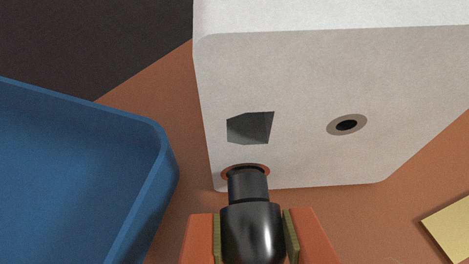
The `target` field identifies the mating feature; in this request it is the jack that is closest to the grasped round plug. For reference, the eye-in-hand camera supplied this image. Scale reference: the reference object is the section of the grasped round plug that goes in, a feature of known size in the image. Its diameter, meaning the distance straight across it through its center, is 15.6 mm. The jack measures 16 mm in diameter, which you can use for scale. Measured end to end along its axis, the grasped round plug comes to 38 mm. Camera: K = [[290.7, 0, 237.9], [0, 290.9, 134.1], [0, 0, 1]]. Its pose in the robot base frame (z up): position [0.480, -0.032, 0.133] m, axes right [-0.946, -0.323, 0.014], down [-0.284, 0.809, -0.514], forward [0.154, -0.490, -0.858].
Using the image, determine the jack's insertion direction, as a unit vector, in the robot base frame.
[0.39, -0.92, 0.00]
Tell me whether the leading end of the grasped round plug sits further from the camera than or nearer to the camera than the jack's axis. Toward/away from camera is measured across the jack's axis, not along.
Nearer
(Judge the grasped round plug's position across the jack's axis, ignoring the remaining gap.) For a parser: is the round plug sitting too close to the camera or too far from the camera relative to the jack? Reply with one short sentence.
It is too close to the camera.
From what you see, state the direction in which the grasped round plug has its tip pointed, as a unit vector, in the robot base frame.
[0.39, -0.92, 0.07]
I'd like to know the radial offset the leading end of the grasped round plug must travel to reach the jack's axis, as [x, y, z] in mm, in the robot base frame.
[0.2, 0.1, -4.0]
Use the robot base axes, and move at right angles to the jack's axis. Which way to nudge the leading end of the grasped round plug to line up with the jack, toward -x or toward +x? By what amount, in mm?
0 mm
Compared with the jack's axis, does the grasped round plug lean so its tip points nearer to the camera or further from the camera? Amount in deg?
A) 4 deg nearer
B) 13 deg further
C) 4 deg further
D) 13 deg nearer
A
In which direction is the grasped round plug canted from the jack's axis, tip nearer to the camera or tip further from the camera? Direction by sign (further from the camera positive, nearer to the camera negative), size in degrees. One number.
-4
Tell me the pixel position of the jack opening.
(245, 173)
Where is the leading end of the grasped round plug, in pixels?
(246, 173)
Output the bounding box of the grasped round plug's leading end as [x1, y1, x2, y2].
[232, 168, 260, 177]
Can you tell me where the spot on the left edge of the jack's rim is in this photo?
(225, 175)
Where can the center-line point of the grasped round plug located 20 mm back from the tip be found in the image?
(251, 225)
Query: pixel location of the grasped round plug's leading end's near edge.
(246, 168)
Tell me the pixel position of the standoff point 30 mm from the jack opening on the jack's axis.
(252, 251)
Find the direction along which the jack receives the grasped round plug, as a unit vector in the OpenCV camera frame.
[-0.07, -0.86, 0.51]
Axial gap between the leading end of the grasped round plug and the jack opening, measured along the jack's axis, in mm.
2 mm
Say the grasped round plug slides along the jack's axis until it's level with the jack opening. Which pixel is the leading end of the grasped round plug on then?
(246, 169)
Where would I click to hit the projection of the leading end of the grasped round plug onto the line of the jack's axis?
(245, 177)
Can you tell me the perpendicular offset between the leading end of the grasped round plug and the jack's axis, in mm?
4
